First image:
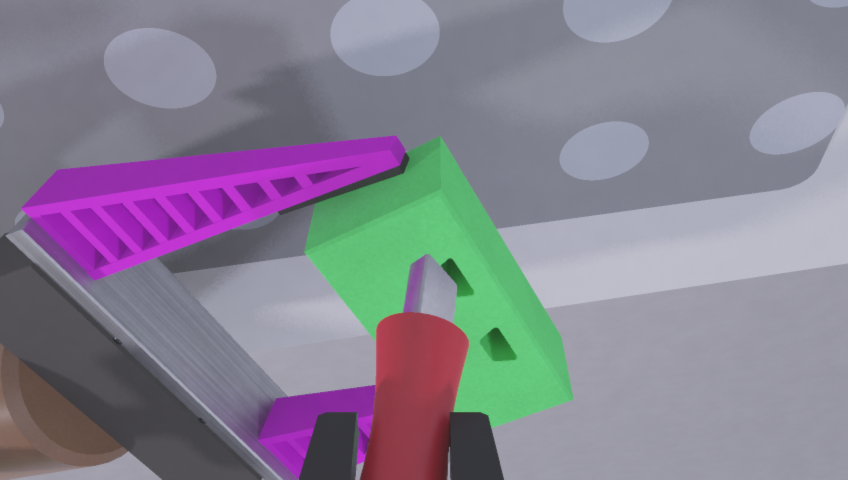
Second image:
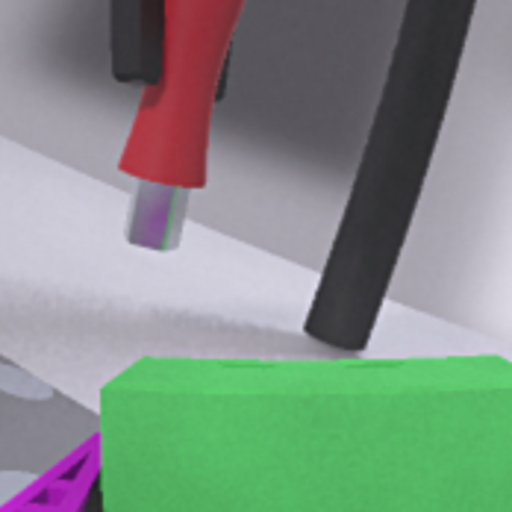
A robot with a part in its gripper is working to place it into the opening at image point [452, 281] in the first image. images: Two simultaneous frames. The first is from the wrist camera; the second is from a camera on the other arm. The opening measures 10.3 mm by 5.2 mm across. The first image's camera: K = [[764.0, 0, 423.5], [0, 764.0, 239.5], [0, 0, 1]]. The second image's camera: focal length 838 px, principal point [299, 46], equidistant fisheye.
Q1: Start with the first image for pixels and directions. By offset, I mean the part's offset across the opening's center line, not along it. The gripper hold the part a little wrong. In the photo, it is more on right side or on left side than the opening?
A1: Left side
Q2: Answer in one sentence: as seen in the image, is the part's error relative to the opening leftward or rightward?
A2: Its error is leftward.
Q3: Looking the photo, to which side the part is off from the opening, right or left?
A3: Left
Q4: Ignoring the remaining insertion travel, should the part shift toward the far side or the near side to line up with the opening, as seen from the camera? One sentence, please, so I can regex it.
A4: It should shift toward the far side.
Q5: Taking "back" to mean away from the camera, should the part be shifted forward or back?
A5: back
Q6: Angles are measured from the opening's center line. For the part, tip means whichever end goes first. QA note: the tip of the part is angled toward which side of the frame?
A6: Right
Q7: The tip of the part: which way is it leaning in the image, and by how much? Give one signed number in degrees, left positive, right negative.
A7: -6°
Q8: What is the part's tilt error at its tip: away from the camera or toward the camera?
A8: The tip is off by 17° toward the camera.
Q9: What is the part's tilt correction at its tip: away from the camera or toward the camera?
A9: The tip needs 17° away from the camera.
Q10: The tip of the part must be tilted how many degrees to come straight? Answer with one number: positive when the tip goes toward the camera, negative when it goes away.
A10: -17°
